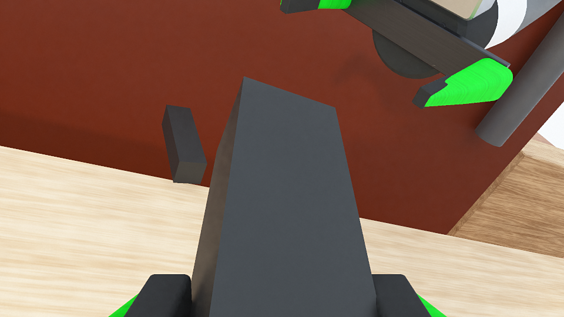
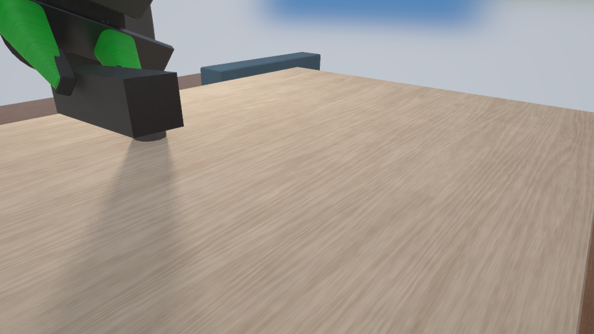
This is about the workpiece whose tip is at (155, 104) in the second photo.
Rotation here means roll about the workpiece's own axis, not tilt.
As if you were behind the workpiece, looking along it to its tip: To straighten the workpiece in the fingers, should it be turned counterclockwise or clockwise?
counterclockwise

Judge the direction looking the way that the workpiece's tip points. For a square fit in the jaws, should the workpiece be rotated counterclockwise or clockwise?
counterclockwise

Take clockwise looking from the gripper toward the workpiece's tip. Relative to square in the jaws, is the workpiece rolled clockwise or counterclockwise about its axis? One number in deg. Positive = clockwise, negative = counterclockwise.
21
